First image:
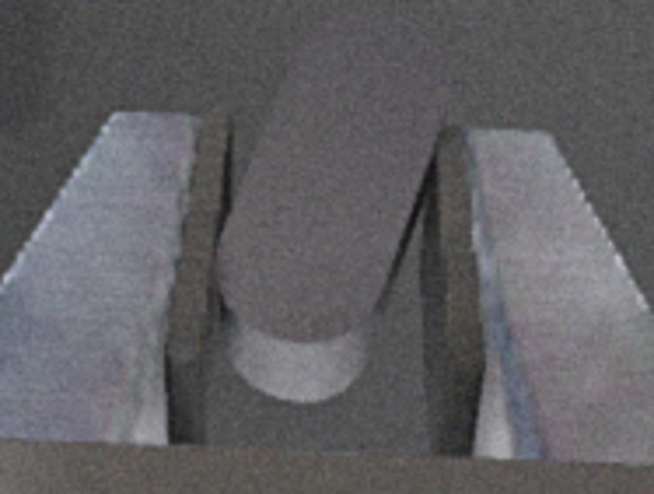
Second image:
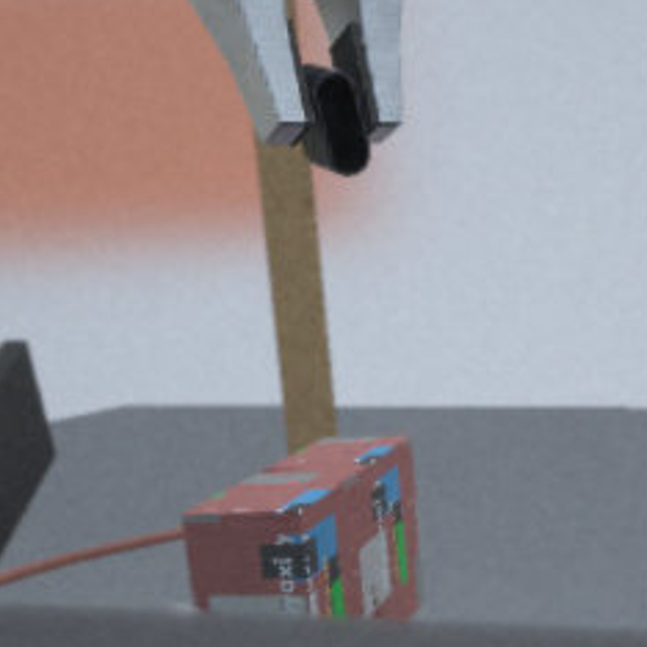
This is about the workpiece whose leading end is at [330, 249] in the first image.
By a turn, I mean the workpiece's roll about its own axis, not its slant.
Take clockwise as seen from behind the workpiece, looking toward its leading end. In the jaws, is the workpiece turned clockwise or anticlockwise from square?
Clockwise
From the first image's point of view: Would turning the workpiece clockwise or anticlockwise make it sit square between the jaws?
Anticlockwise
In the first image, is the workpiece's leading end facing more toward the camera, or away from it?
Away
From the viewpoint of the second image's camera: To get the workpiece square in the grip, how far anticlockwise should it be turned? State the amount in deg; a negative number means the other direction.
-17
